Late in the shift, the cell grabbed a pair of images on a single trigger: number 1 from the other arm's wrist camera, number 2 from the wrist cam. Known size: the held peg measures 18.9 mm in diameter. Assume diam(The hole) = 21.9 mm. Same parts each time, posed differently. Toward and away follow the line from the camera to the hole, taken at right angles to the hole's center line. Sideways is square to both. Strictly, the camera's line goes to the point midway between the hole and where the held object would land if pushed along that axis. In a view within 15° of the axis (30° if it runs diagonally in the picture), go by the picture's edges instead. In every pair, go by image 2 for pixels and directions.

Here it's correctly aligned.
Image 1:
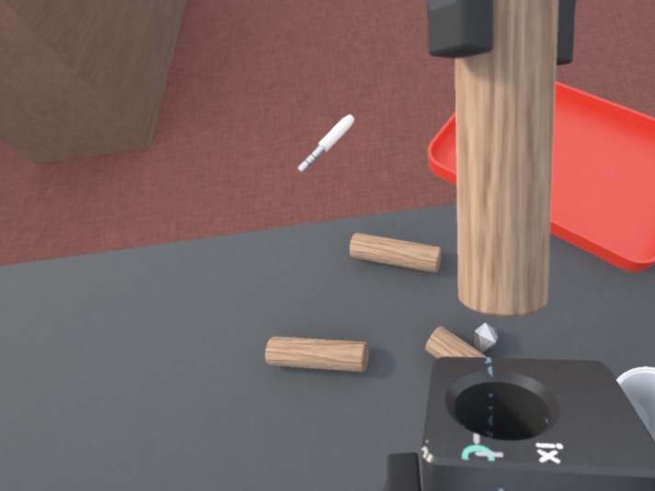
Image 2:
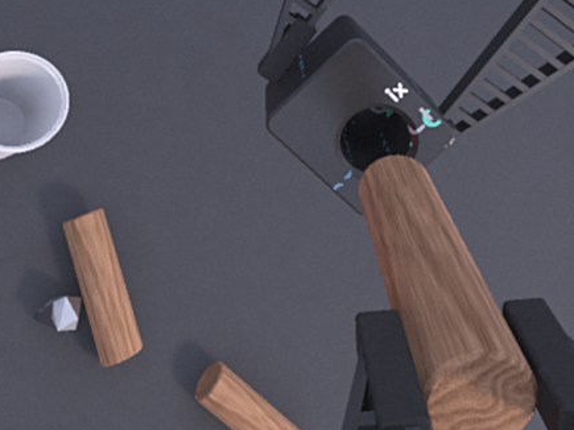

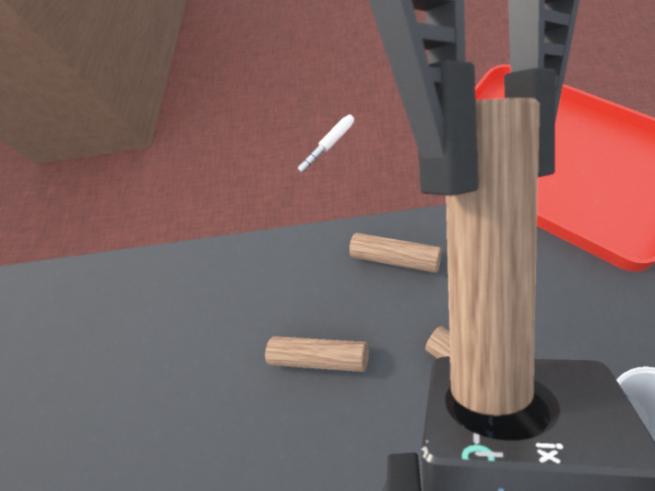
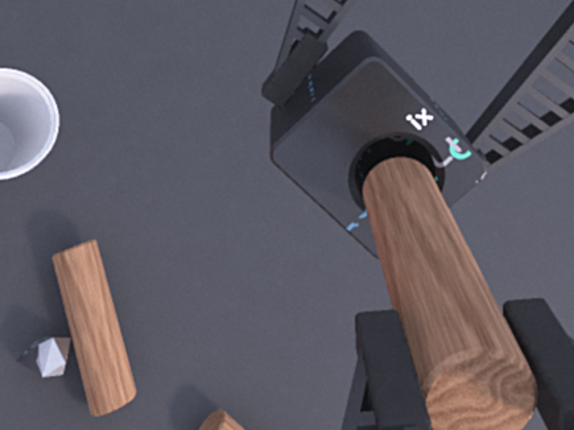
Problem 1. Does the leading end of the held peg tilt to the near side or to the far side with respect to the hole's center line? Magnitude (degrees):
1° to the near side

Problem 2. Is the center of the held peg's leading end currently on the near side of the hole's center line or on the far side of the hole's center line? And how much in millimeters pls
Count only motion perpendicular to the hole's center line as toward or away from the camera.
3 mm to the far side
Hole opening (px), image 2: (396, 177)
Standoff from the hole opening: 1 mm

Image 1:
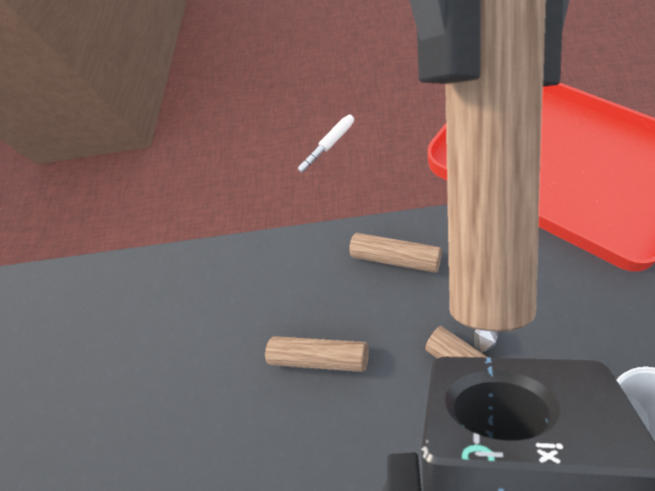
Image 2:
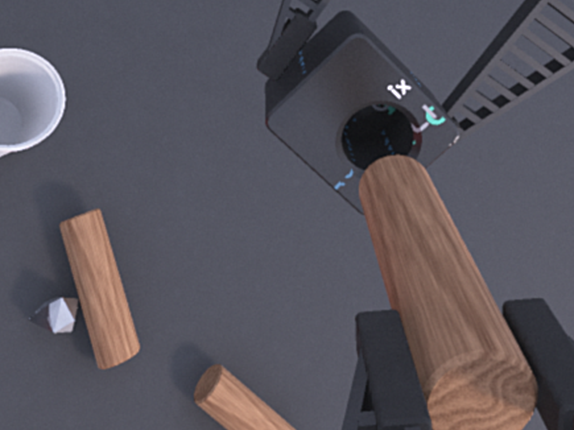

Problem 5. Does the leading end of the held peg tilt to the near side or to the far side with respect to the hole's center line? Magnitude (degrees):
0°

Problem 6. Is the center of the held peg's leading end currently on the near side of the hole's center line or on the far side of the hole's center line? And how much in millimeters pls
2 mm to the far side
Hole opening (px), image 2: (378, 141)
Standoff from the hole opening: 21 mm
